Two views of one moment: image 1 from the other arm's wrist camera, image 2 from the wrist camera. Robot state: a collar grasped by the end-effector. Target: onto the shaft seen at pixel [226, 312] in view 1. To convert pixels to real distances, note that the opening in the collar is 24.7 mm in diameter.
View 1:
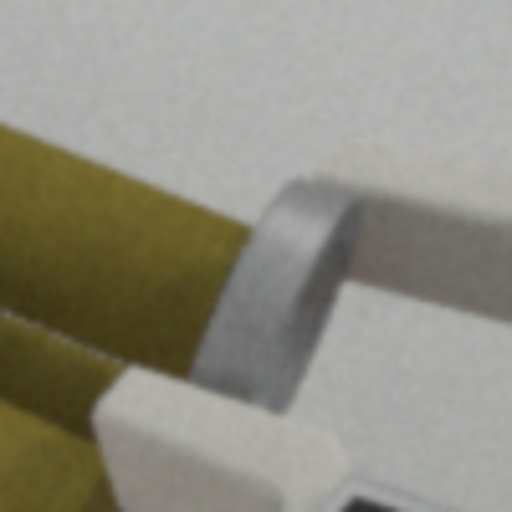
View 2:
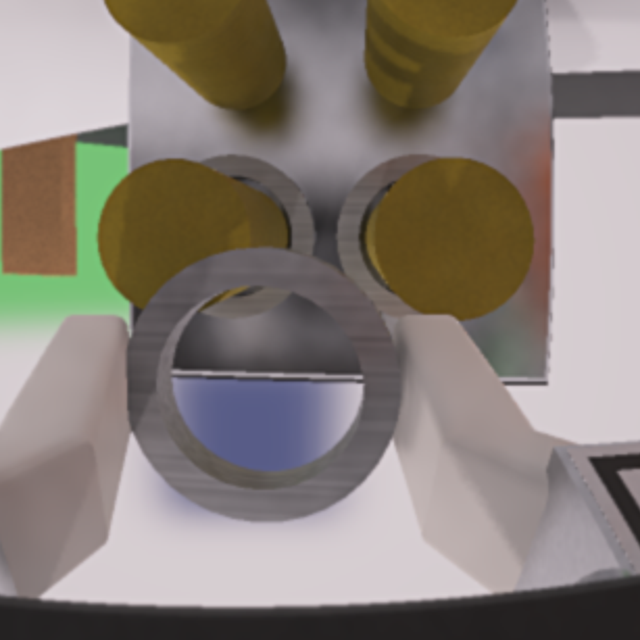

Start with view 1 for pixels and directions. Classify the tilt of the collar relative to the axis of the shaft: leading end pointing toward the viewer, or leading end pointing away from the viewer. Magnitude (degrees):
0°

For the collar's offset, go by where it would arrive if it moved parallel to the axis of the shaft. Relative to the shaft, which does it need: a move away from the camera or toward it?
away

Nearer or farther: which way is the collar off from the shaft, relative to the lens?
Nearer
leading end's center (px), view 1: (239, 317)
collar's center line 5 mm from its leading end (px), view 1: (281, 335)
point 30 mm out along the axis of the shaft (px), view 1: (458, 411)
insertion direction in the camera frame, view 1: [-0.87, -0.40, 0.28]
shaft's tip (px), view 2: (171, 237)
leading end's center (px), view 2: (265, 379)
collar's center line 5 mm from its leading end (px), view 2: (260, 387)
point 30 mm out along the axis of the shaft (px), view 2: (89, 239)
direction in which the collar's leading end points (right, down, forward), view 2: [0.17, -0.12, 0.98]
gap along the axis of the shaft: 6 mm
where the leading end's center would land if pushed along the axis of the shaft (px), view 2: (271, 370)
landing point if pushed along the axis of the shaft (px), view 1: (193, 298)
